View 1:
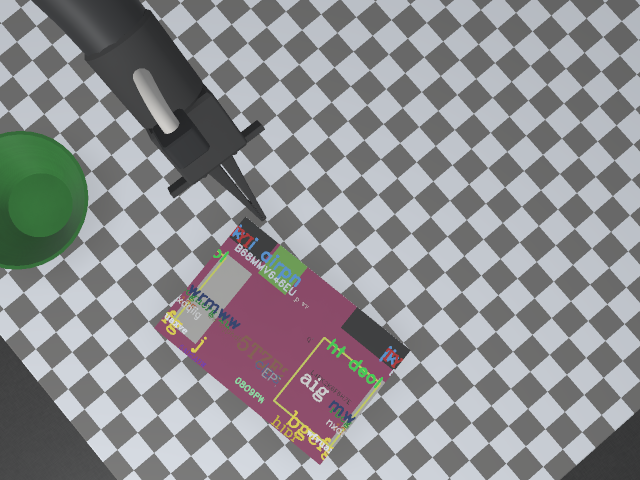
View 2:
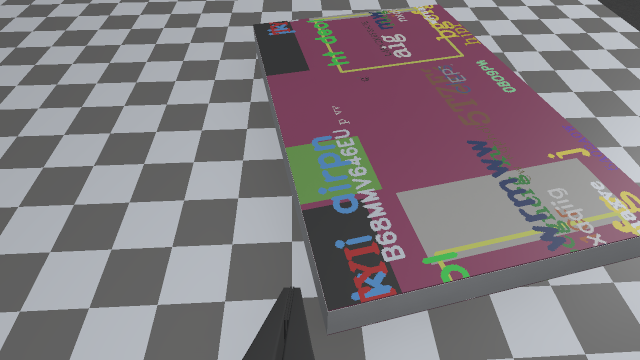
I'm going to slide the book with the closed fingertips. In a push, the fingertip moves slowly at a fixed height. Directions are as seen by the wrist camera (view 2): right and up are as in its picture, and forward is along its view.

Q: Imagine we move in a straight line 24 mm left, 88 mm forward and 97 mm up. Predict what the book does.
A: It slides along with almost no turn.

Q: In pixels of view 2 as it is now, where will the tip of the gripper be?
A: (264, 94)

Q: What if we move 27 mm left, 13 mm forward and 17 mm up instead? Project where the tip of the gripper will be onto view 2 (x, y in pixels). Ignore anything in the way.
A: (227, 248)
